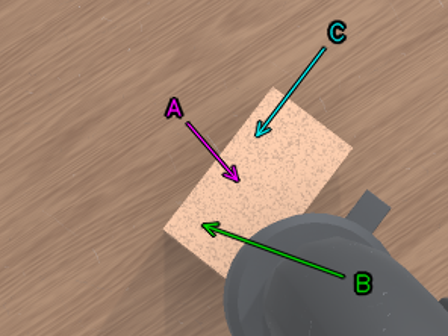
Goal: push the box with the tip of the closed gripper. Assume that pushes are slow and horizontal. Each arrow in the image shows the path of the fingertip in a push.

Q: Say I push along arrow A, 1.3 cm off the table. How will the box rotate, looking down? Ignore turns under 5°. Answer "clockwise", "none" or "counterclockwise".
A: none
